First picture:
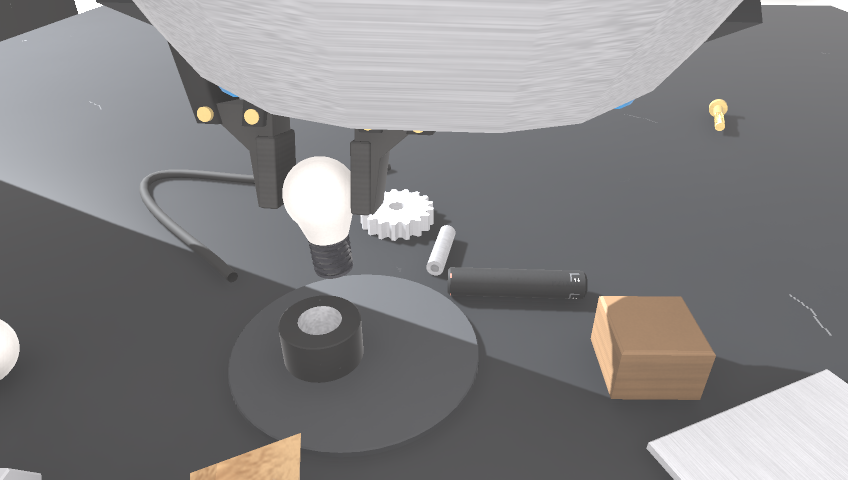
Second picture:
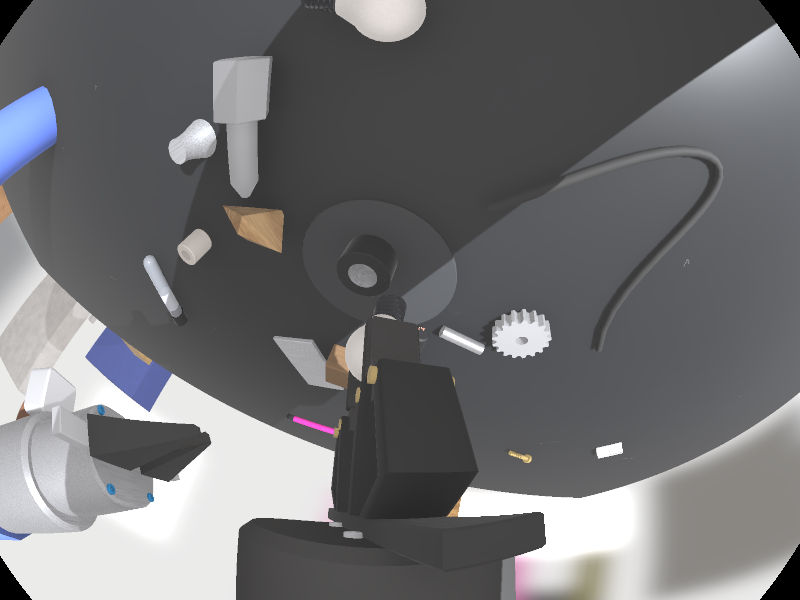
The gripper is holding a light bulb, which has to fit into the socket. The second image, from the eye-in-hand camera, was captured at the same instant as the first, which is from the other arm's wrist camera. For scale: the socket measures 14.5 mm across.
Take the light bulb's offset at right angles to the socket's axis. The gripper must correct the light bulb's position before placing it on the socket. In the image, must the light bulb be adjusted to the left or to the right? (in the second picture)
To the left
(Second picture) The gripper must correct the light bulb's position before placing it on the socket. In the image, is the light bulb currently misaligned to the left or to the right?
To the right
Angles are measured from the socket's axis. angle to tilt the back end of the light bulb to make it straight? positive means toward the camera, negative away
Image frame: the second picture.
-4°
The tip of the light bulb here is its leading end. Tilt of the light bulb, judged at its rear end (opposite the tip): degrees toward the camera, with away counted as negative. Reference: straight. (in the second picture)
4°
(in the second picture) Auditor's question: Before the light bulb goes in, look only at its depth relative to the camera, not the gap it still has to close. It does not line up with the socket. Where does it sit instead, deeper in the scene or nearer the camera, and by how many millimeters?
Deeper in the scene, 1 mm
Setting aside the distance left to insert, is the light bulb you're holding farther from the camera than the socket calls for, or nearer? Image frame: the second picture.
Farther
